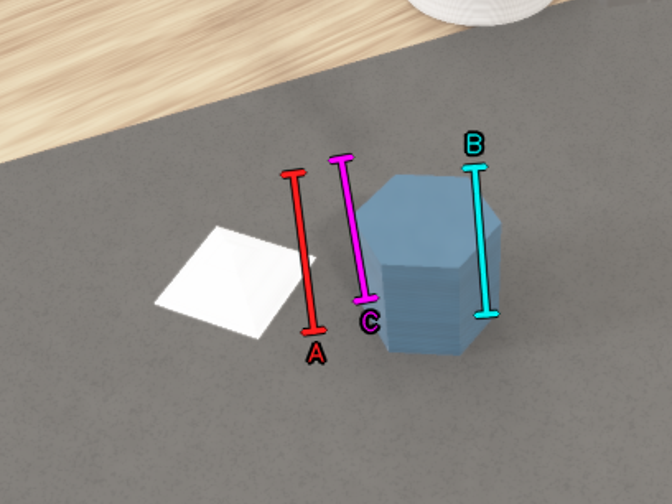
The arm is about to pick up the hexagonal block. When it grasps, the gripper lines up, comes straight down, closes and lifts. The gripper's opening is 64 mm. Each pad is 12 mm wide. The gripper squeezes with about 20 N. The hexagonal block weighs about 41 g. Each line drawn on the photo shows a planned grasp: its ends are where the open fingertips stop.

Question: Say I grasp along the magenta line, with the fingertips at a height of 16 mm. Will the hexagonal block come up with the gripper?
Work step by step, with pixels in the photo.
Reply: Open fingertips: (341, 158) and (365, 299)
Way in: a finger hits the hexagonal block at (380, 246).
Answer: No
